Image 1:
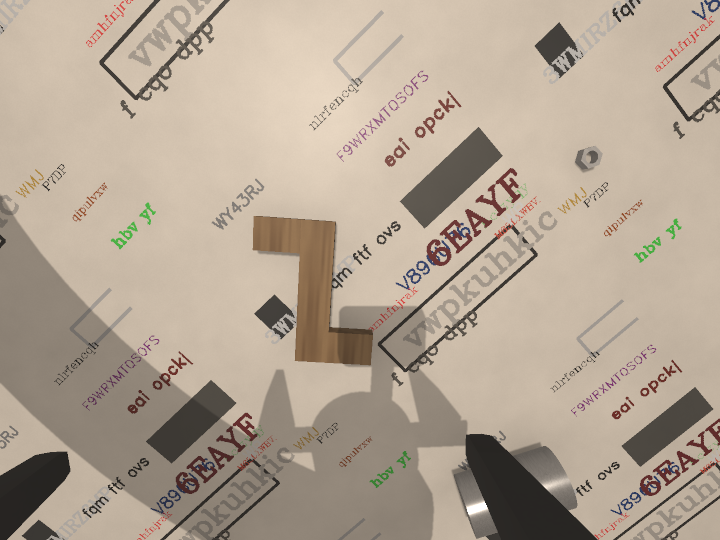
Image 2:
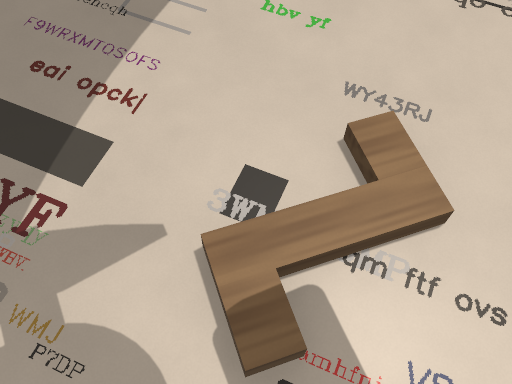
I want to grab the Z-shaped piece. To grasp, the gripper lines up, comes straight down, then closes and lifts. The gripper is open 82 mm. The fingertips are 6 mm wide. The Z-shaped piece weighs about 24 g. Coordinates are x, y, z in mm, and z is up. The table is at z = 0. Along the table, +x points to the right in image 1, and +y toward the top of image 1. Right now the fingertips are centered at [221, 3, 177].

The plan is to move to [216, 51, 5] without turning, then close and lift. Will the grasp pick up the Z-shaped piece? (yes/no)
no

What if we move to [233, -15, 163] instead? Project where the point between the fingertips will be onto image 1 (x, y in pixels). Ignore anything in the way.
[331, 479]

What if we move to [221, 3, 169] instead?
[278, 427]

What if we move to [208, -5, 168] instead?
[222, 456]
